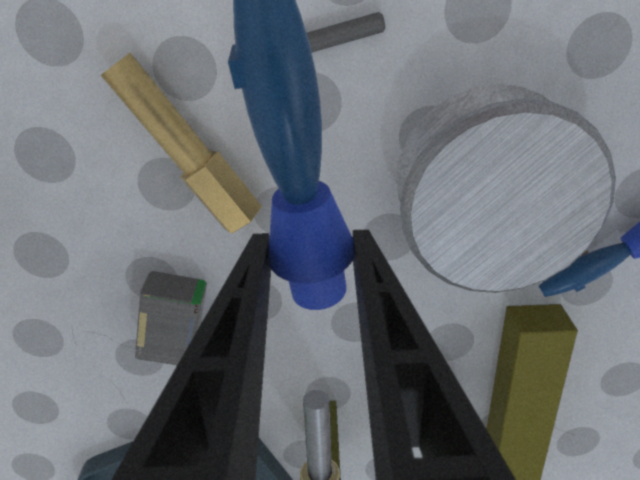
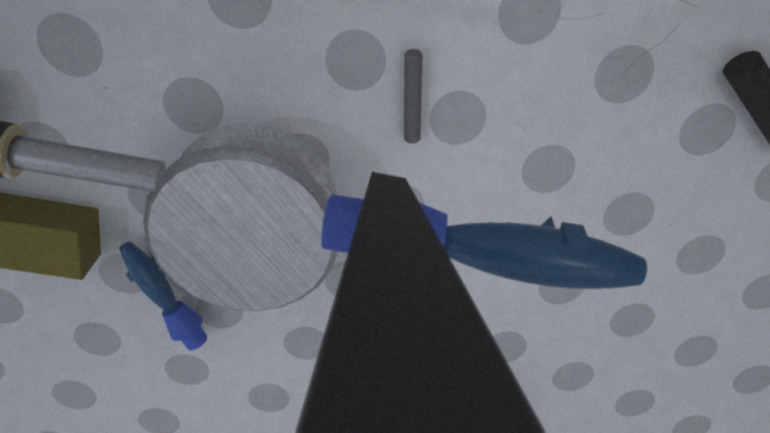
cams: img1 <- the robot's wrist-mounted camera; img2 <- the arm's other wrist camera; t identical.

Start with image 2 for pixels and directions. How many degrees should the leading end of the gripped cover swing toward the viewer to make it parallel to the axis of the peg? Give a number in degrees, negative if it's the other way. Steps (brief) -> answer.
Leading end at (327, 221)
50 mm back along its center line: (540, 255)
If it were straight, that would be at (527, 255)
The difference has a component of 16.3 px toward the viewer
At about 1.77 px/mm, that's 16.3 / 1.77 = 9.2 mm
Its back end leans asin(9.2 / 50) = 11° that way, so its leading end points away from the viewer
So: 11
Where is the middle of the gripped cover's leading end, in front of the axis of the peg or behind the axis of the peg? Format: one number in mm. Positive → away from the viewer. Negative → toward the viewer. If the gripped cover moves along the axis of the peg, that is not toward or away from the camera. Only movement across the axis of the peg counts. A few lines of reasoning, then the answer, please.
Image 2: leading end at (327, 221), peg at (160, 176)
Image 1: leading end at (319, 290), peg at (316, 399)
Let g be the gap along the axis, d the offset away from image 2's camera, and s the offset downward in image 2
s ≈ 3.6 mm
In image 2 it looks 37.0 mm out along the axis: 0.97 g + 0.26 d = 37.0
In image 1 it looks 2.1 mm across the axis (right is positive): 0.54 d + 0.84 s = 2.1
Solving: g = 38.6 mm, d = -1.7 mm
So: -1.7
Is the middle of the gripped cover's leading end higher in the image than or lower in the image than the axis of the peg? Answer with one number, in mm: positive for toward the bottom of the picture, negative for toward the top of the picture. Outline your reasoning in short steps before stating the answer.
Leading end at (327, 221), peg at (160, 176)
Gap along the axis ≈ 38.8 mm
Pushed straight on, it lands at (155, 192)
Its miss has a component of 16.2 px toward the bottom of the picture
Scale that way ≈ 4.43 px/mm
Offset = 16.2 / 4.43 = 3.7 mm
So: 3.7
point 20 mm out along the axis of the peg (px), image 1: (313, 343)
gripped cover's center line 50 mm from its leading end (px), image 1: (281, 92)
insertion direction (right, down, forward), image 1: [0.03, 0.87, 0.50]
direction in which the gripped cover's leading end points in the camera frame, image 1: [0.14, 0.77, 0.62]
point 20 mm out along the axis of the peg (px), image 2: (249, 192)
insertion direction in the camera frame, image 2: [-0.98, -0.17, -0.14]
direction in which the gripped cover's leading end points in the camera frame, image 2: [-0.99, -0.16, 0.04]
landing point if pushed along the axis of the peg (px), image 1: (324, 408)
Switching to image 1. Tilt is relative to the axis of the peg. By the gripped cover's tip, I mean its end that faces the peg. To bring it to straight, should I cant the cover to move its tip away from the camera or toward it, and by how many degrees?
Tip toward the camera, 9°
